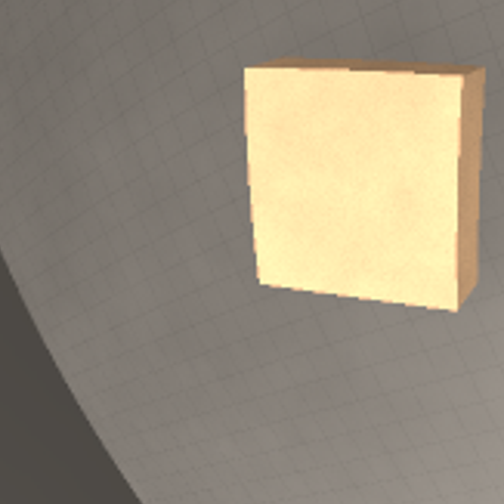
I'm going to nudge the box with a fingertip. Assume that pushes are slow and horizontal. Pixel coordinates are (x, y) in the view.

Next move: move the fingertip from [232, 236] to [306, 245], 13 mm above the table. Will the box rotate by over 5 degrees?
Yes

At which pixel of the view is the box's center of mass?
[361, 178]

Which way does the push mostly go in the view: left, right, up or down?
right
